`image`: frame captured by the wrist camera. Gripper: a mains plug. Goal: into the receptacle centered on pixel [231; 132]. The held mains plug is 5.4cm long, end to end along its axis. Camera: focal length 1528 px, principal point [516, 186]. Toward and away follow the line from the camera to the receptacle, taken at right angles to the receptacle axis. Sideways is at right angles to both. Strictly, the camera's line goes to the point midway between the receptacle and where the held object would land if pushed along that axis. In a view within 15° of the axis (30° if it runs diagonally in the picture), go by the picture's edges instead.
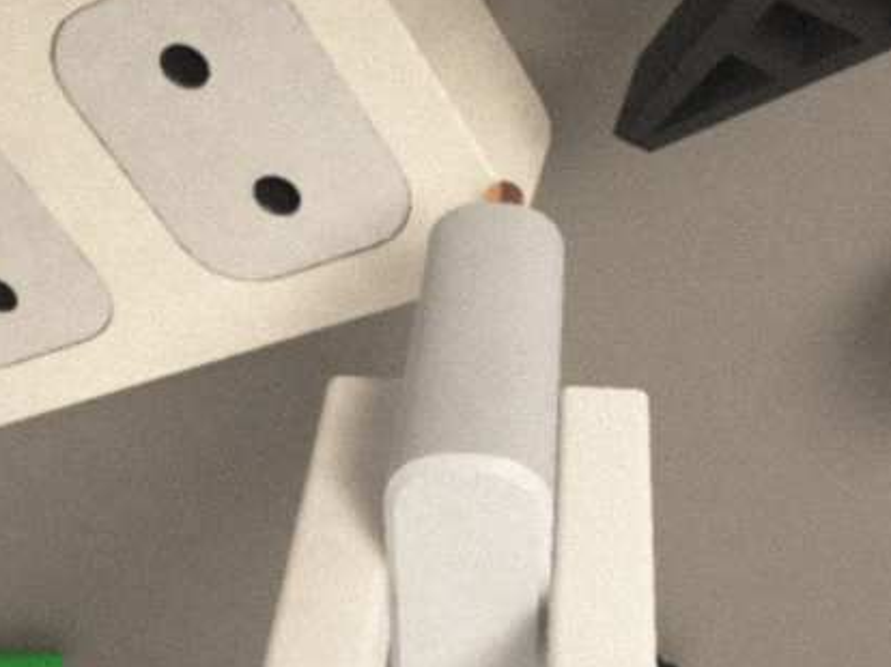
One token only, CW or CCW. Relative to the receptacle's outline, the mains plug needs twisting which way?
CCW

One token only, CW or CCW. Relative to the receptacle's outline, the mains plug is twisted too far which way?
CW

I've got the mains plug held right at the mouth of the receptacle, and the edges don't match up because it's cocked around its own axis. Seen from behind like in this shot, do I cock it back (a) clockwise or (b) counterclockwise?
b

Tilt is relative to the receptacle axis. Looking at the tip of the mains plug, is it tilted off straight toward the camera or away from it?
Away

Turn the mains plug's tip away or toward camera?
toward

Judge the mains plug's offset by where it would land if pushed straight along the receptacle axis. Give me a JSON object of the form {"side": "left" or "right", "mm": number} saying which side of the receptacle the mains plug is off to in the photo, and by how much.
{"side": "right", "mm": 34.4}

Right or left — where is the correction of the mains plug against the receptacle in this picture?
Left

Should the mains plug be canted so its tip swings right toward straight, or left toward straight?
Right

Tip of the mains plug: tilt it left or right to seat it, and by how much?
Right by 6°
